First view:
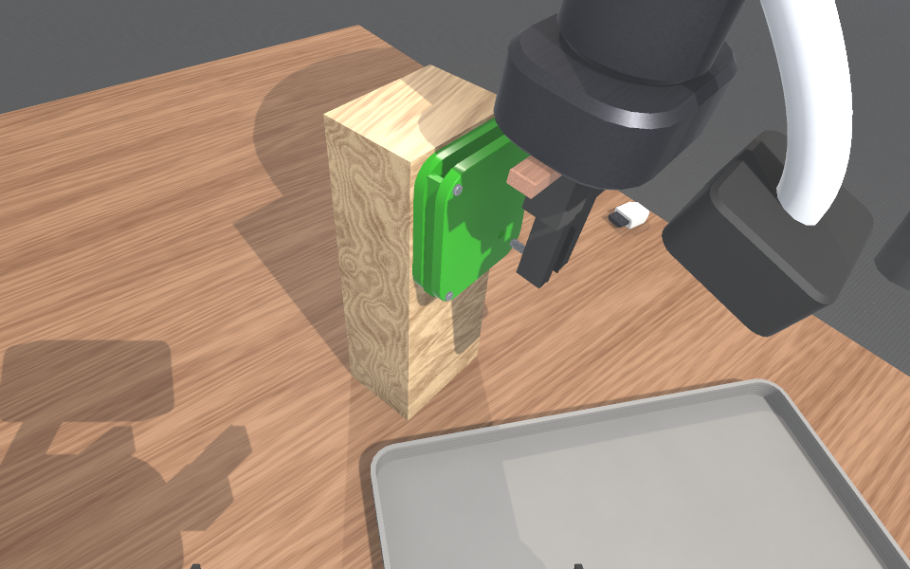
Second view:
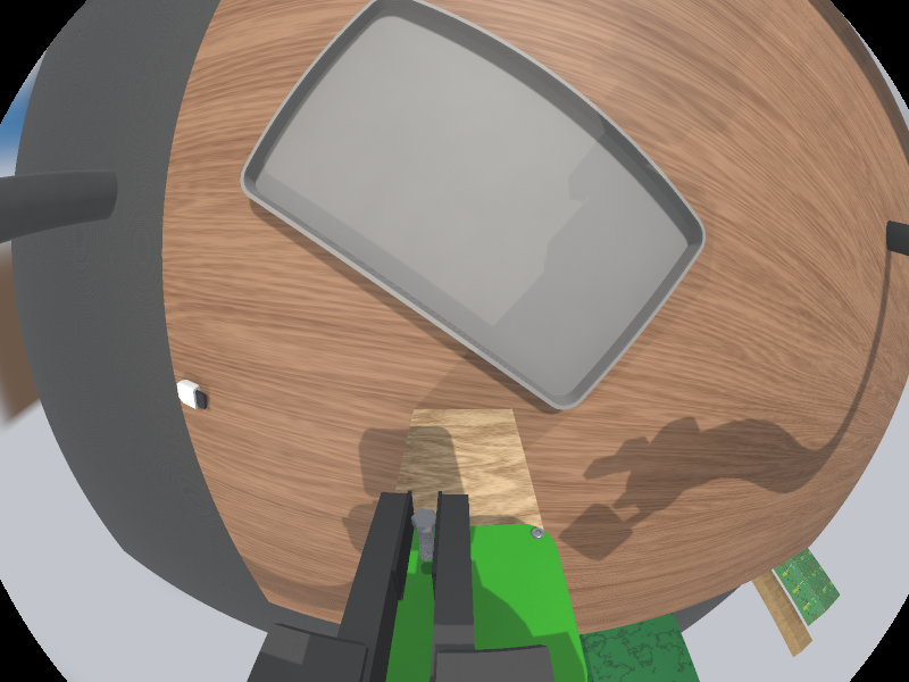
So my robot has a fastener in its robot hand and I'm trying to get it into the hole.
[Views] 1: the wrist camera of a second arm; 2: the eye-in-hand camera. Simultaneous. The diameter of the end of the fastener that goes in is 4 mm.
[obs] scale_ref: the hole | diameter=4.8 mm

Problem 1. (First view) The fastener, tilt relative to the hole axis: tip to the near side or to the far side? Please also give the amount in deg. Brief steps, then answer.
If it were straight, the fastener would be seen about 68° from end-on
It's seen about 69° from end-on
Its tail end leans 69 - 68 = 1° to the far side, so its tip points to the near side
Answer: 1° to the near side

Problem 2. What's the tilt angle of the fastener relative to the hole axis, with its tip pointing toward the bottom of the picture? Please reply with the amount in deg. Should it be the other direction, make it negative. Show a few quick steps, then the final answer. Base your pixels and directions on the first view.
Tip at (512, 242)
10 mm back along its center line: (530, 254)
If it were straight, that would be at (531, 252)
The difference has a component of 1.5 px toward the bottom of the picture
At about 2.35 px/mm, that's 1.5 / 2.35 = 0.6 mm
Its tail end leans asin(0.6 / 10) = 3° that way, so its tip points toward the top of the picture
Answer: -3

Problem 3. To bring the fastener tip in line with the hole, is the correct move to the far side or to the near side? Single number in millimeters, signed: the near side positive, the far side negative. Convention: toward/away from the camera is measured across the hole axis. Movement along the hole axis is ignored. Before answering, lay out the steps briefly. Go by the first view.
The first view: tip at (512, 242), hole at (501, 234)
The second view: tip at (426, 556), hole at (427, 568)
Let g be the gap along the axis, d the offset away from the first view's camera, and s the offset downward in the first view
s ≈ 0.6 mm
In the first view it looks 5.8 mm out along the axis: 0.92 g + 0.4 d = 5.8
In the second view it looks 0.2 mm across the axis (right is positive): -0.58 d + 0.82 s = 0.2
Solving: g = 6.1 mm, d = 0.5 mm
Answer: 0.5
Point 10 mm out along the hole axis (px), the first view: (519, 244)
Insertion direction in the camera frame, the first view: [-0.76, -0.49, 0.42]
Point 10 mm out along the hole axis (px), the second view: (425, 551)
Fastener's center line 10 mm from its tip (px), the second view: (425, 535)
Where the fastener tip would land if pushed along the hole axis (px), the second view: (428, 565)
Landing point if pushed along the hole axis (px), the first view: (501, 235)
